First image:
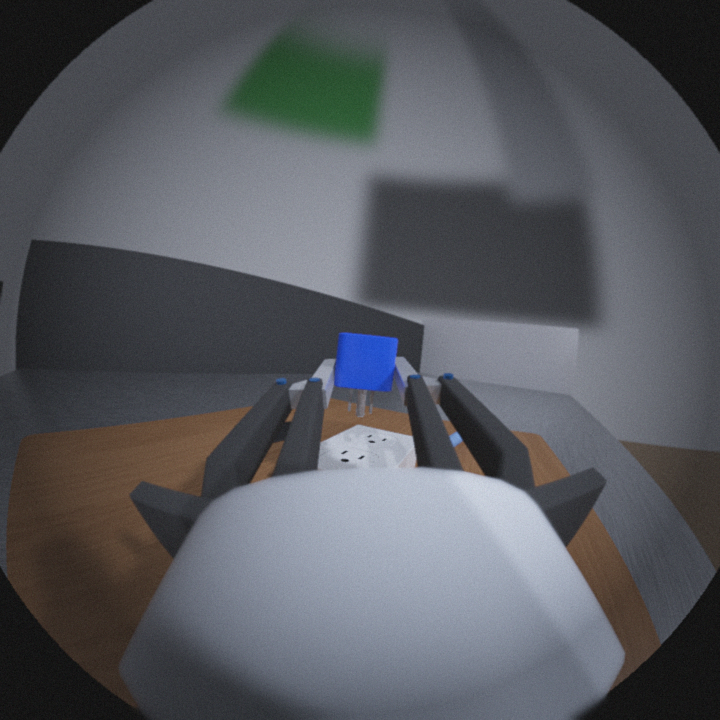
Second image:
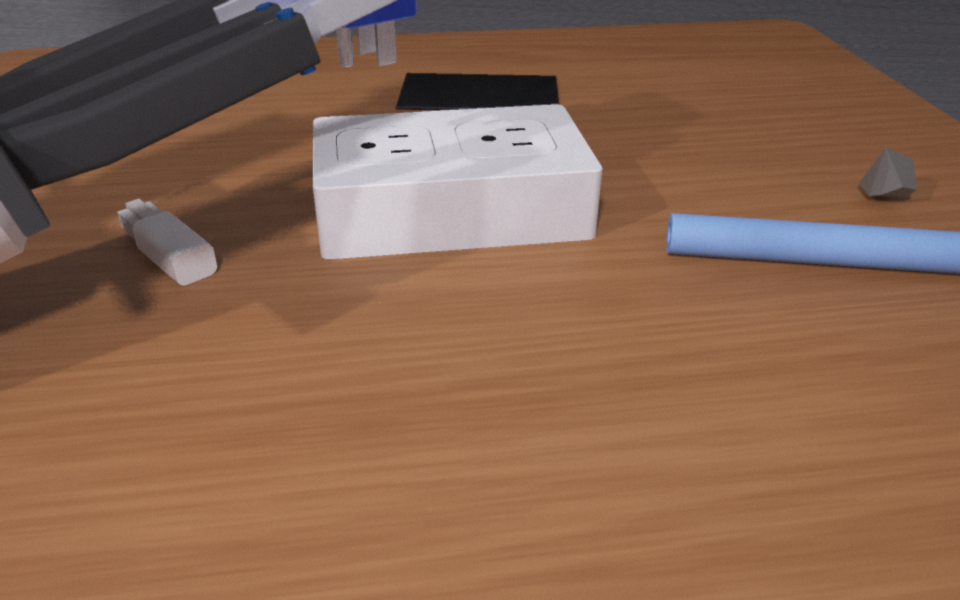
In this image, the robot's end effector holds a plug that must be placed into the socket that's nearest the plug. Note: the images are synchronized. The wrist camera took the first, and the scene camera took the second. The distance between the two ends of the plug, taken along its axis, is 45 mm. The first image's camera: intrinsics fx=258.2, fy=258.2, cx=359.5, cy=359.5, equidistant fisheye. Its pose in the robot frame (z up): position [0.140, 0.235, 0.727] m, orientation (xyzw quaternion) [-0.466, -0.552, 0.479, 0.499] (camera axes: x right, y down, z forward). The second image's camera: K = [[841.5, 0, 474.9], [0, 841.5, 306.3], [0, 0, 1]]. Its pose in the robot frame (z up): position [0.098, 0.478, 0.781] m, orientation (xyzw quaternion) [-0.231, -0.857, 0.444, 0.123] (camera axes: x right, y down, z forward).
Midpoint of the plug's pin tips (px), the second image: [363, 61]
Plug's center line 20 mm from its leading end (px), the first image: [363, 379]
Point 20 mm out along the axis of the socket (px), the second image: [381, 89]
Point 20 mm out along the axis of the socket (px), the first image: [352, 428]
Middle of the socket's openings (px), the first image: [349, 457]
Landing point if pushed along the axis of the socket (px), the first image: [354, 463]
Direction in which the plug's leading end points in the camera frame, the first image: [-0.10, 0.99, 0.04]
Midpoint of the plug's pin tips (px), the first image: [359, 413]
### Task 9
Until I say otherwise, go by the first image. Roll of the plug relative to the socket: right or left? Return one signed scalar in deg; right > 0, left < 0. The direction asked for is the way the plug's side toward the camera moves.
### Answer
26
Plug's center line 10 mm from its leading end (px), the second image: [360, 30]
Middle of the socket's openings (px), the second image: [385, 144]
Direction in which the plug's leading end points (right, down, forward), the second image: [0.00, 0.82, 0.57]
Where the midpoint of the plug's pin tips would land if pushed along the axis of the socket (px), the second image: [369, 153]
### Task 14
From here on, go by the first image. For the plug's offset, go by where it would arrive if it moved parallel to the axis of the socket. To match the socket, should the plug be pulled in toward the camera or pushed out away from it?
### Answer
Pushed out
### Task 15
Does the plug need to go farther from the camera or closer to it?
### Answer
Farther from the camera, by 7.9 mm.
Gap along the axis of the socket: 32.0 mm
